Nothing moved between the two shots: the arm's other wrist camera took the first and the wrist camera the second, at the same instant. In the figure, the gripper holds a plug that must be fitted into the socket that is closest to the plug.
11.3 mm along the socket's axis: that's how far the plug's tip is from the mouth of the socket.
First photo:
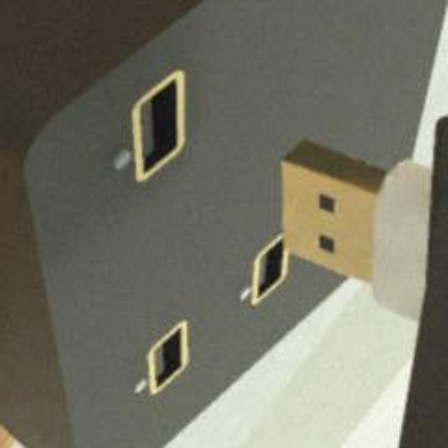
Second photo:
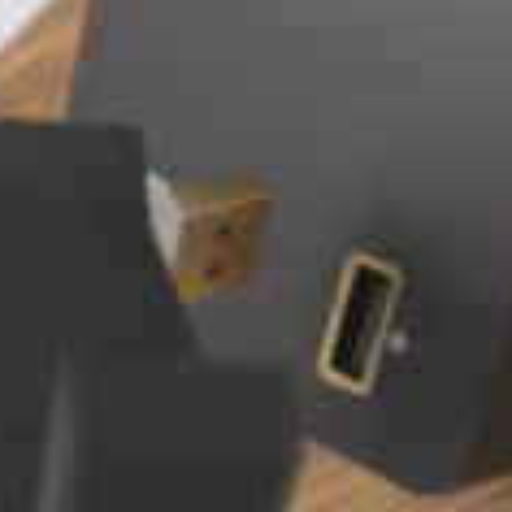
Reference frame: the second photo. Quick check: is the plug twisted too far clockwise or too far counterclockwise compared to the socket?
clockwise

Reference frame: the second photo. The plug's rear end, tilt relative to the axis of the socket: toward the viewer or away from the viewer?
away

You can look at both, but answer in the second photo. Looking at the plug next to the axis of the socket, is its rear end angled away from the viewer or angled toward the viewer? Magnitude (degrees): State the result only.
17 degrees away

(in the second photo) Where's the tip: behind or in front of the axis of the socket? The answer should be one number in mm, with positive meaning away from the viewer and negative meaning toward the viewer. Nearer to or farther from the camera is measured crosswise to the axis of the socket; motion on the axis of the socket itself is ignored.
3.7

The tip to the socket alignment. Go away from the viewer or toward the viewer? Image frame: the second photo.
toward
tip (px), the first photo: [292, 194]
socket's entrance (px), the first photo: [159, 127]
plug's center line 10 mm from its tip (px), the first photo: [373, 226]
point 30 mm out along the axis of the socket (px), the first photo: [380, 317]
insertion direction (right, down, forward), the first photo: [-0.75, -0.65, 0.16]
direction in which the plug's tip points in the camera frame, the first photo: [-0.87, -0.38, 0.31]
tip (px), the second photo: [252, 226]
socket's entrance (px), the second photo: [359, 323]
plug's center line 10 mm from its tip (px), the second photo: [170, 248]
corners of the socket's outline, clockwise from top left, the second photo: [356, 260], [394, 276], [361, 386], [325, 369]
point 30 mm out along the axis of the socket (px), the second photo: [165, 351]
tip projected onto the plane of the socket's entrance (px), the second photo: [321, 221]
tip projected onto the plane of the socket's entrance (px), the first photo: [215, 129]
